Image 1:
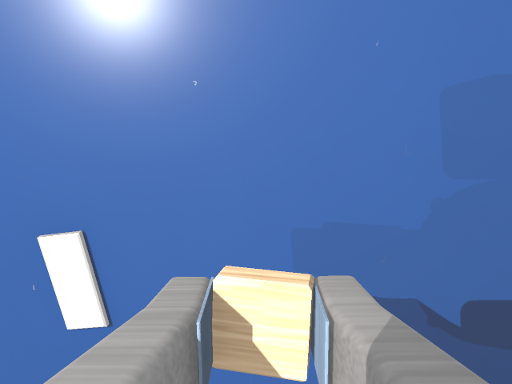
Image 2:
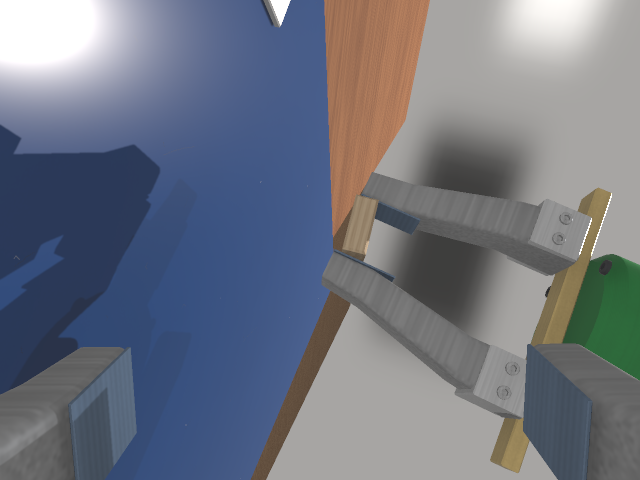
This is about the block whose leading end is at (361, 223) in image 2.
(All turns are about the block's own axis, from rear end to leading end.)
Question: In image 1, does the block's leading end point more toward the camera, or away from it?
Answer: away
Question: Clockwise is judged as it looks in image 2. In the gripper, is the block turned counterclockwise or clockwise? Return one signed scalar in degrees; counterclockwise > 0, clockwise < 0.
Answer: +11
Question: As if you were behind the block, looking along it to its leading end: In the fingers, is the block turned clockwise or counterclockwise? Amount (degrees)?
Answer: clockwise, 11°
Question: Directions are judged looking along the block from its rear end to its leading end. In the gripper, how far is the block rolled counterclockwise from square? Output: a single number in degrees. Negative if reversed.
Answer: -11
